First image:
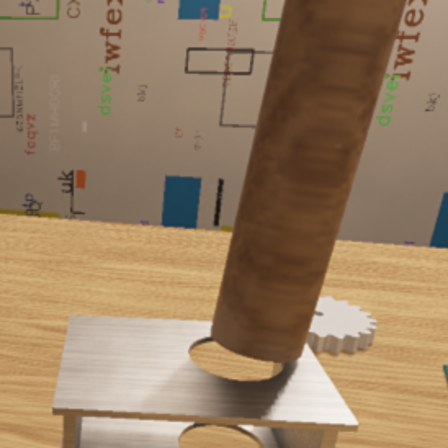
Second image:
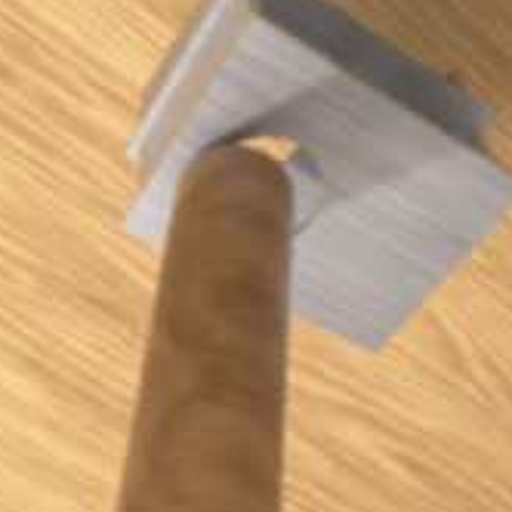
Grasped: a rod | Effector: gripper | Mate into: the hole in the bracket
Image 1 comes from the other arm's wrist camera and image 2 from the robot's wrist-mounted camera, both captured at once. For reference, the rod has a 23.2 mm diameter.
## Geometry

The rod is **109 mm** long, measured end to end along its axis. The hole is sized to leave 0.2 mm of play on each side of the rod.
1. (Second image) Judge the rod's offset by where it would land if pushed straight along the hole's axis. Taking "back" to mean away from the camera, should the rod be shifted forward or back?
back

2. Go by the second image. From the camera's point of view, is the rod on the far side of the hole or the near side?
The near side

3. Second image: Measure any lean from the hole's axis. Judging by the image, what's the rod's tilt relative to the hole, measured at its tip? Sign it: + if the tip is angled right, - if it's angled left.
6°

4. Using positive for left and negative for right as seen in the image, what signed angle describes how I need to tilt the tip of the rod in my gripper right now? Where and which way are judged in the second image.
6°

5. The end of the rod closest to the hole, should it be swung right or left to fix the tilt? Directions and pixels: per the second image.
It should be swung left.

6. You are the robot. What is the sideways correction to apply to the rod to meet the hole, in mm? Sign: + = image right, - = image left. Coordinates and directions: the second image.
+5.6 mm

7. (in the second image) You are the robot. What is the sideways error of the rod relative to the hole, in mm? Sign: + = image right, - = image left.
-5.6 mm

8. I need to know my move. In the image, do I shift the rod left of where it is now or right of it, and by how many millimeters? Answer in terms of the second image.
Right of it, 5.6 mm

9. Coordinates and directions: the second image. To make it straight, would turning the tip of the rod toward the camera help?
Yes

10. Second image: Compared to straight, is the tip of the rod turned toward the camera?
No
